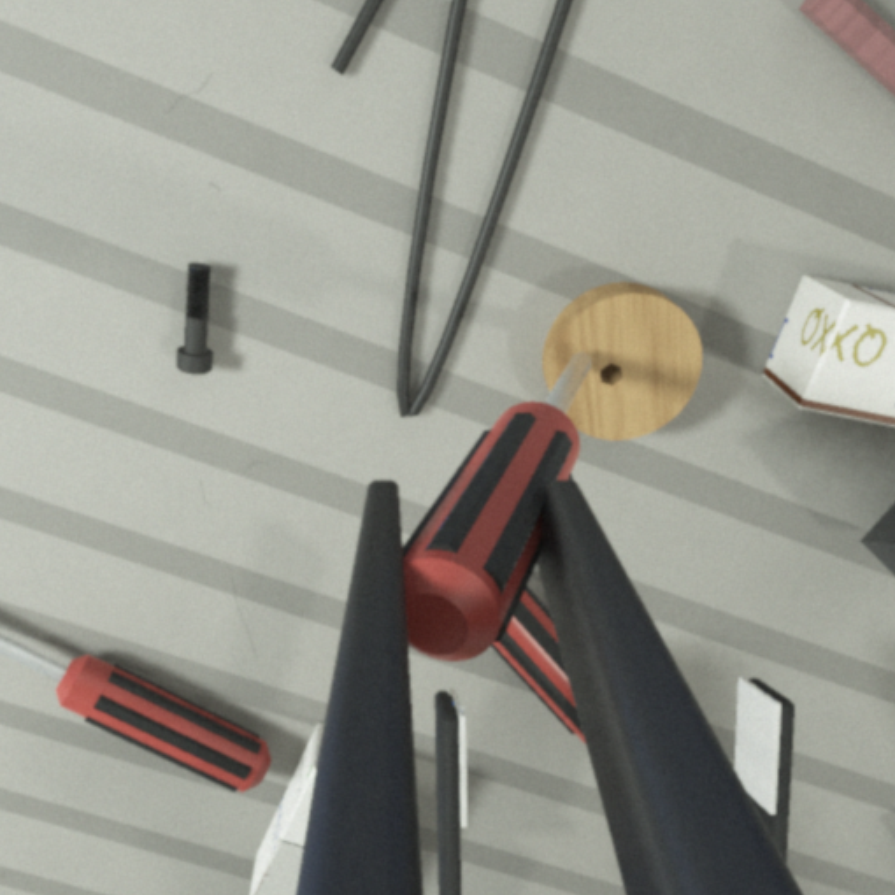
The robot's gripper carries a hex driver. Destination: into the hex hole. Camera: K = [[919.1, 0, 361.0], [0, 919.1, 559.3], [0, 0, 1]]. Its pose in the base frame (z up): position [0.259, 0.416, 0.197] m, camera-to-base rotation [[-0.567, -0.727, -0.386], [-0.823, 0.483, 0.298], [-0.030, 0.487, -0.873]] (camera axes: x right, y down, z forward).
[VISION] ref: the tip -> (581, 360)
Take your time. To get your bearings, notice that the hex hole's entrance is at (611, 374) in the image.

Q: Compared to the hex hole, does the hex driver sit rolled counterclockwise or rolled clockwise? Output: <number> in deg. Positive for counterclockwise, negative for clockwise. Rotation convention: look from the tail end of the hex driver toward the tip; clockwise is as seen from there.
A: -10.7
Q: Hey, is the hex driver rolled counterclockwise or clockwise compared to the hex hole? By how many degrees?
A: Clockwise, 10.7 deg
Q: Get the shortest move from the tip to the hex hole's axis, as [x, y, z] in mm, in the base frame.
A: [-6.6, -3.6, 0.0]
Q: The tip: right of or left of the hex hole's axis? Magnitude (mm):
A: Left, 6.7 mm
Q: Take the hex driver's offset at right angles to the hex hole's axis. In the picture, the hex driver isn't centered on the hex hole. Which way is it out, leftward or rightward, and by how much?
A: Leftward, 6.7 mm
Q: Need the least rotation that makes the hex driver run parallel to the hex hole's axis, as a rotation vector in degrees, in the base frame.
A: [18, -9, 0]
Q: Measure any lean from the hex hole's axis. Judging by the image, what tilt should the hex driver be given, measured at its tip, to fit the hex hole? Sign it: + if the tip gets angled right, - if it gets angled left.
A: -19.9°
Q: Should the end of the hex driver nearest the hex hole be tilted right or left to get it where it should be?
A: left
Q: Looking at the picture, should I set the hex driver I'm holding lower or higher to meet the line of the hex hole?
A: lower
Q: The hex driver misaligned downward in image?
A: No
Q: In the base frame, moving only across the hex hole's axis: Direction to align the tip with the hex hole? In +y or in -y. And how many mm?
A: -y, 3.6 mm
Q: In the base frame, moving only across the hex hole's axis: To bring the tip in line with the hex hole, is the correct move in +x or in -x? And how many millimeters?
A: -x, 6.6 mm
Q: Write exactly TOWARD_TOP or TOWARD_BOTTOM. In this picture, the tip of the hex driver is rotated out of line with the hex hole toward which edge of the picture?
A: TOWARD_TOP
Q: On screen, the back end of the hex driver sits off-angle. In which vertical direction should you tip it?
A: Up
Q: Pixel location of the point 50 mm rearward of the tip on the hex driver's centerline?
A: (526, 459)
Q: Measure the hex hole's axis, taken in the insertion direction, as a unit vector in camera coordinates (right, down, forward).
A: [0.03, -0.49, 0.87]
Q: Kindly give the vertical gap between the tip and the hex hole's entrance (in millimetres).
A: 1.8 mm
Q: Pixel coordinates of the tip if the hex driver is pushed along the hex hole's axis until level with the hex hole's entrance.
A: (580, 358)
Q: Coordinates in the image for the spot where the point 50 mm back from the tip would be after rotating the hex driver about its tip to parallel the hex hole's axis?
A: (639, 456)
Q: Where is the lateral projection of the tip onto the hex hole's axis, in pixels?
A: (612, 377)
